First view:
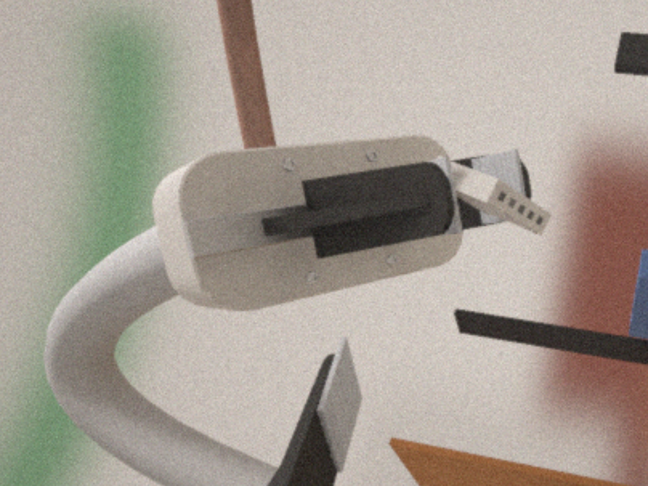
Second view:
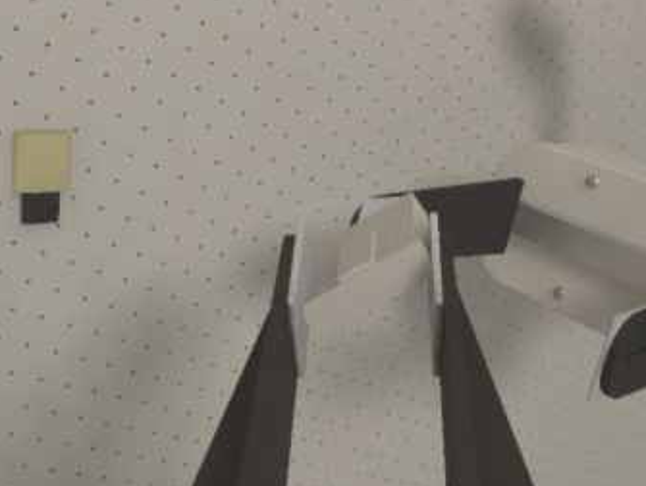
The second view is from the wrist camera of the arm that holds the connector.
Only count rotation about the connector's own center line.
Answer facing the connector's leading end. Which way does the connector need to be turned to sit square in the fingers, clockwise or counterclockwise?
Counterclockwise
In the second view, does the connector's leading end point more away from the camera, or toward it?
Away
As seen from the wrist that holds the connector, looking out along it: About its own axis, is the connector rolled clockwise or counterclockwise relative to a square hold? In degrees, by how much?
Counterclockwise, 32 deg
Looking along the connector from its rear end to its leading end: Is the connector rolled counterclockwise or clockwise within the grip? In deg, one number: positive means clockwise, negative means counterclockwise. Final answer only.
-32
